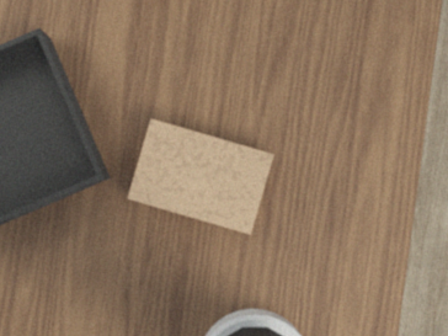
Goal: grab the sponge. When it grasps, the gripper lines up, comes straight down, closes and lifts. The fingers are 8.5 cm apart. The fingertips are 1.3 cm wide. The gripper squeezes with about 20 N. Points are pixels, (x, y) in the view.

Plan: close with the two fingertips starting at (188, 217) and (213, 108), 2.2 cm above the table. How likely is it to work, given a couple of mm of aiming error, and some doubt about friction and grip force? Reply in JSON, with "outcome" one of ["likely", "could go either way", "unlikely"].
{"outcome": "could go either way"}
